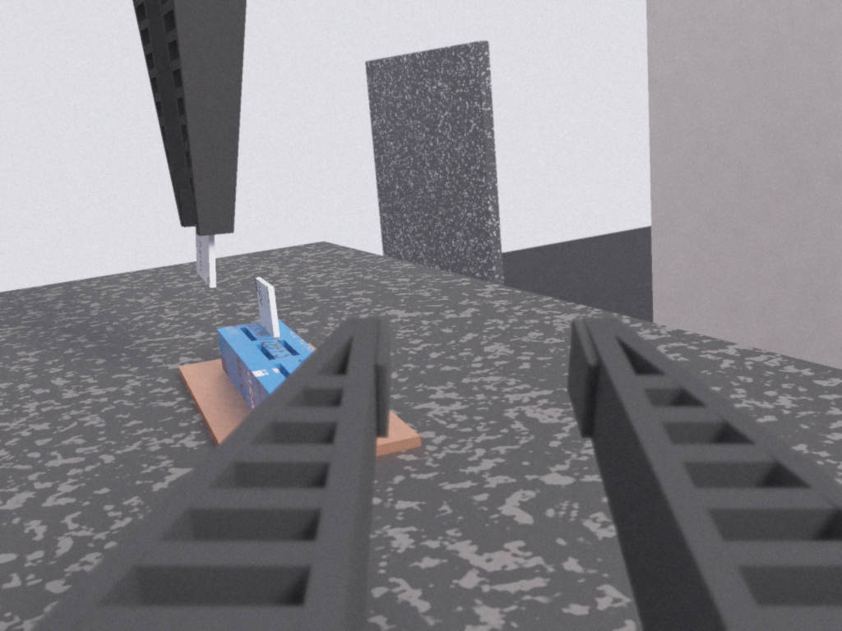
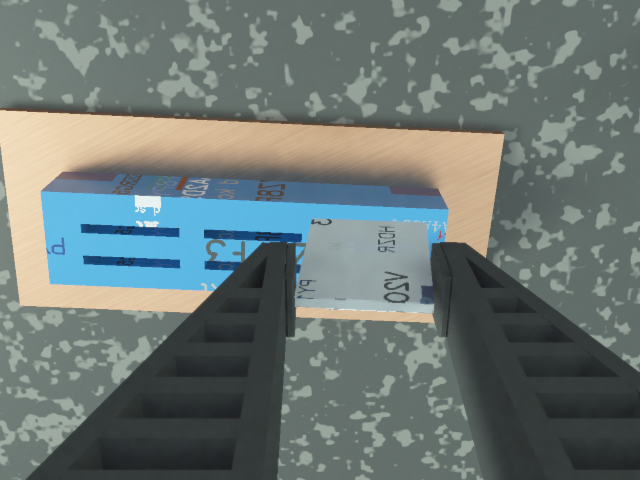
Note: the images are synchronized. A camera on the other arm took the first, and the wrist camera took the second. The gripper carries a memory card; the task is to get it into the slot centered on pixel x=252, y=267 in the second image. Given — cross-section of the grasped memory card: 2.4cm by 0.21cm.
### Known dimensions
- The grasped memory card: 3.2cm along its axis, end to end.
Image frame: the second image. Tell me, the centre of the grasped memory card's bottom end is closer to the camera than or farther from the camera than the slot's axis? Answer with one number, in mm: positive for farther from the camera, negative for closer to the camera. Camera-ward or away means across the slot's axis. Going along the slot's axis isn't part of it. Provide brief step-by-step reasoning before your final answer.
The second image: leading end at (368, 224), slot at (252, 267)
The first image: leading end at (206, 279), slot at (288, 347)
Let g be the gap along the axis, d the offset away from the second image's camera, and s the offset to the right in the second image
s ≈ 26.5 mm
In the second image it looks -13.5 mm out along the axis: 0.42 g + 0.89 d - 0.16 s = -13.5
In the first image it looks 28.6 mm out along the axis: 0.97 g + 0.06 d + 0.25 s = 28.6
Solving: g = 24.0 mm, d = -21.7 mm
So: -21.7
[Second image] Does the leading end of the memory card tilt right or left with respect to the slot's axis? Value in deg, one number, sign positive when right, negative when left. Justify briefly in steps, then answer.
Leading end at (368, 224)
30 mm back along its center line: (363, 299)
If it were straight, that would be at (381, 286)
The difference has a component of 16.2 px left
At about 5.77 px/mm, that's 16.2 / 5.77 = 2.8 mm
Its rear end leans asin(2.8 / 30) = 5° that way, so its leading end points right
So: 5
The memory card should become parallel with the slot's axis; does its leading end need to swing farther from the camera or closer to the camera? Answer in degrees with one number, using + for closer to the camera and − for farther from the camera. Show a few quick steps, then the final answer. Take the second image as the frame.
Leading end at (368, 224)
30 mm back along its center line: (363, 299)
If it were straight, that would be at (381, 286)
The difference has a component of 13.9 px farther from the camera
At about 5.19 px/mm, that's 13.9 / 5.19 = 2.7 mm
Its rear end leans asin(2.7 / 30) = 5° that way, so its leading end points closer to the camera
So: -5
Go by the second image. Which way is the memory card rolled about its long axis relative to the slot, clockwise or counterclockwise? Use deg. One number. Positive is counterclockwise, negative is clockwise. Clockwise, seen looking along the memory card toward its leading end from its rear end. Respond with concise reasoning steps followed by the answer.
Across its leading end, its midline runs from (312, 222) to (426, 226)
Matched to the slot, that would run from (312, 219) to (425, 229)
So it's rolled about 3° counterclockwise
So: 3
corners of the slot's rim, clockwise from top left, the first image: (277, 340), (284, 339), (300, 354), (293, 355)
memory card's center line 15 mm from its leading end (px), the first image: (204, 240)
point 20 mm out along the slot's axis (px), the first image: (282, 293)
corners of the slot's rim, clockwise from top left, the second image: (204, 260), (300, 264), (300, 273), (204, 269)
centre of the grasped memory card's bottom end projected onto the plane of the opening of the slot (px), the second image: (361, 188)
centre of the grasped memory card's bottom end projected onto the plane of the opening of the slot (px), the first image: (214, 342)
